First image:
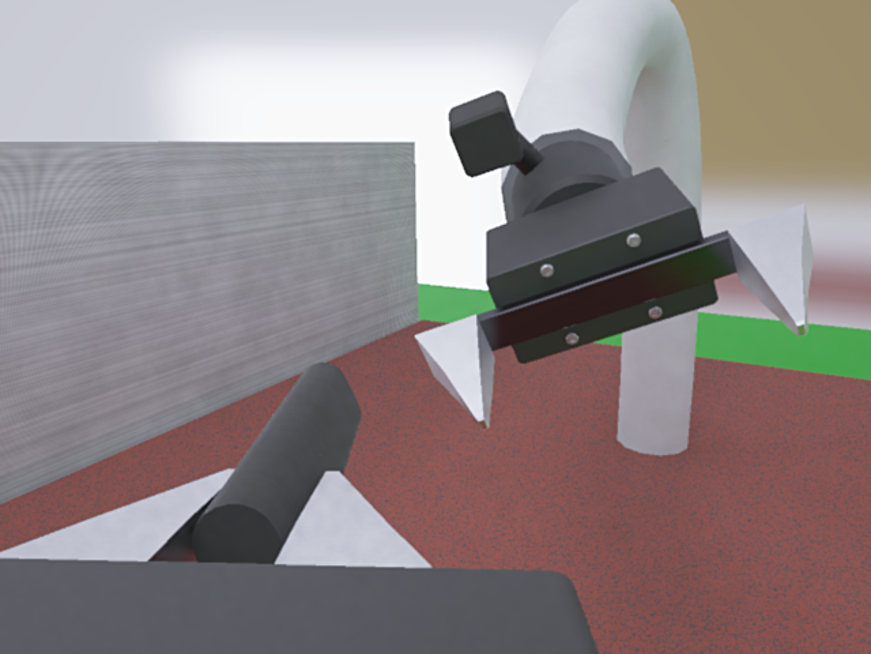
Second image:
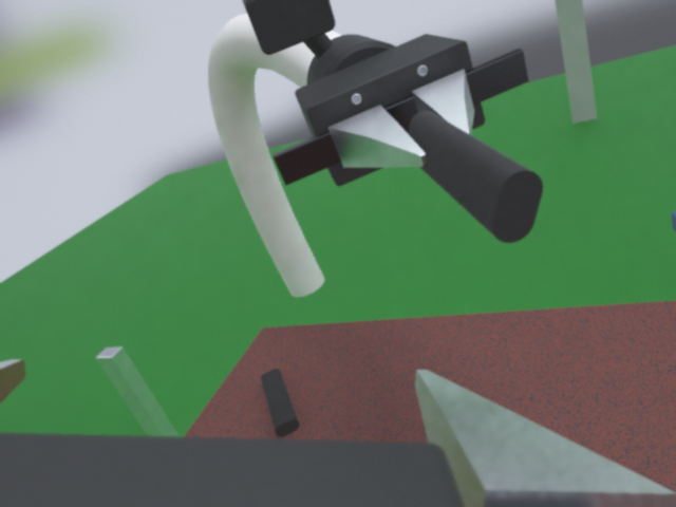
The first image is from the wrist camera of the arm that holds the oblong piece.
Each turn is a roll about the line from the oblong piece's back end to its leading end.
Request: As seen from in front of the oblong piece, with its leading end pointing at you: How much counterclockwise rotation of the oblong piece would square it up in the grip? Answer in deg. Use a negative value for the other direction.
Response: 26

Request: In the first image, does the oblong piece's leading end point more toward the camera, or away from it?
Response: away

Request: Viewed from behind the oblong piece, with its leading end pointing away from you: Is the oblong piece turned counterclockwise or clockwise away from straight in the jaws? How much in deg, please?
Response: 26° counterclockwise
